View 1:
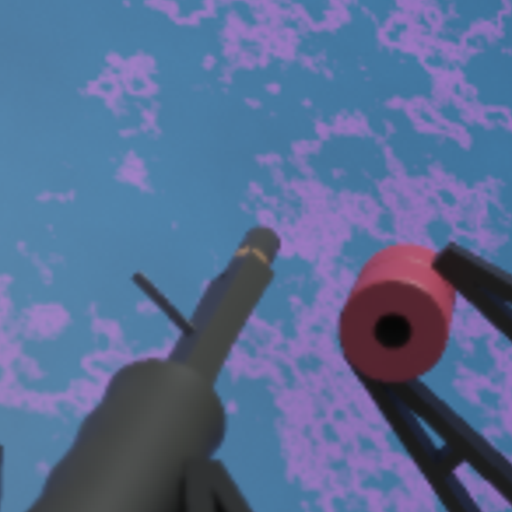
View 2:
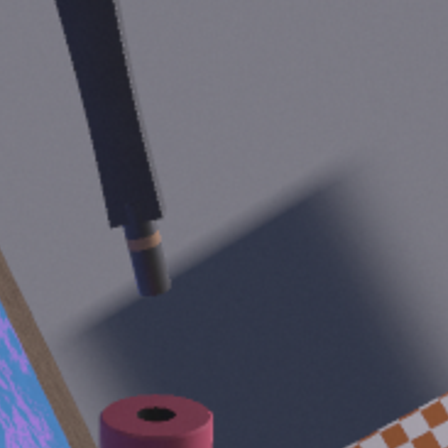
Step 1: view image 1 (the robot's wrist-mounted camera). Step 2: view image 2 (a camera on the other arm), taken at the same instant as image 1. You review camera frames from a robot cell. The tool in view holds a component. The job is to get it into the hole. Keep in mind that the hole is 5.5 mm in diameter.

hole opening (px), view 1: (392, 331)
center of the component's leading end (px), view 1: (262, 241)
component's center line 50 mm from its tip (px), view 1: (153, 432)
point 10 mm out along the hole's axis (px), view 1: (386, 349)
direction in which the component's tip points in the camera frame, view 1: [0.35, -0.53, 0.78]
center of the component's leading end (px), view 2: (155, 290)
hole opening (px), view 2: (156, 414)
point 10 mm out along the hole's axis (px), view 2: (156, 345)
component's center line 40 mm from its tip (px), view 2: (90, 13)
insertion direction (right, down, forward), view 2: [0.00, 0.90, 0.44]
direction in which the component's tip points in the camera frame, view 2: [0.23, 0.83, 0.50]
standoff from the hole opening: 11 mm
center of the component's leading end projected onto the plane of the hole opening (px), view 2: (154, 359)
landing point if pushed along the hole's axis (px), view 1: (275, 226)

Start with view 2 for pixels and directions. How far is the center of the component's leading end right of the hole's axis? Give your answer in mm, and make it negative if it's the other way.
0

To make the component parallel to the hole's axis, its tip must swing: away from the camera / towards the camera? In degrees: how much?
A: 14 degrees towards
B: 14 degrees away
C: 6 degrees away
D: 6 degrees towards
D

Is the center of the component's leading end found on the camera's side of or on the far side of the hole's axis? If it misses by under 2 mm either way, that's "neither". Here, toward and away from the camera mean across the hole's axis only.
far side

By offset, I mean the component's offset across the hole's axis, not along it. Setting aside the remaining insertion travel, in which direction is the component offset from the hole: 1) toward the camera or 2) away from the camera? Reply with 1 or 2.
2

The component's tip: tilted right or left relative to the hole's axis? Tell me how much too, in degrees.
right, 13 degrees
